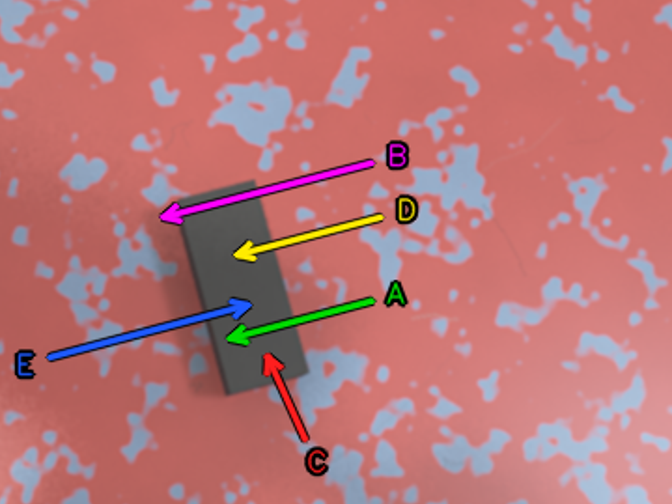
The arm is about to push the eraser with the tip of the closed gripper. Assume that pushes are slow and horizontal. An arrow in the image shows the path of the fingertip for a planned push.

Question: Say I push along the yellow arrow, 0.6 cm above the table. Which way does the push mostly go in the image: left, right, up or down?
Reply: left

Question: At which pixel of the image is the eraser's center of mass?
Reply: [240, 290]

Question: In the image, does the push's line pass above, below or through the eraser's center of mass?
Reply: Above it

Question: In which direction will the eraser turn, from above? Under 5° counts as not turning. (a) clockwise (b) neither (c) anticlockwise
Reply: c
